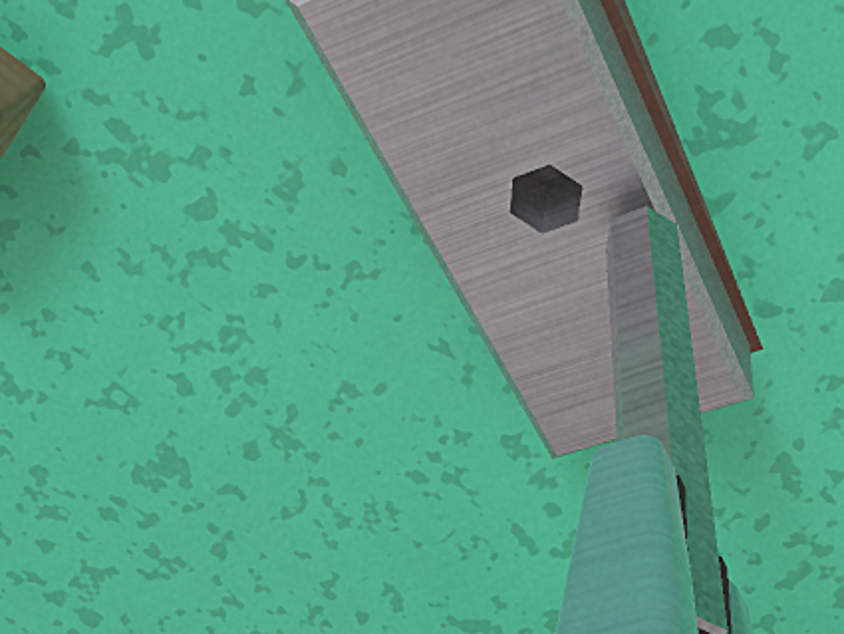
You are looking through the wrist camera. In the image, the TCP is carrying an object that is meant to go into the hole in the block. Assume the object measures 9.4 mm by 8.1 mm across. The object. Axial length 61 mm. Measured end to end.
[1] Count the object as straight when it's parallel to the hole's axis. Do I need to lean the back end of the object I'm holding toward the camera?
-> Yes.
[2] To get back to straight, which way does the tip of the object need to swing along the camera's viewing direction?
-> Away from the camera
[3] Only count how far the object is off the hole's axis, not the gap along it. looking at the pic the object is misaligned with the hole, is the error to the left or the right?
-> to the right
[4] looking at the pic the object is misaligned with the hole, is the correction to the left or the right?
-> to the left
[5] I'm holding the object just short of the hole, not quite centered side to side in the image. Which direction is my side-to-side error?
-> Rightward.
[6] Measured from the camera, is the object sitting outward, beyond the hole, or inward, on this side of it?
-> Outward
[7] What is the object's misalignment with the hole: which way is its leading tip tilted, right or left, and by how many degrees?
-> Left, 4 degrees
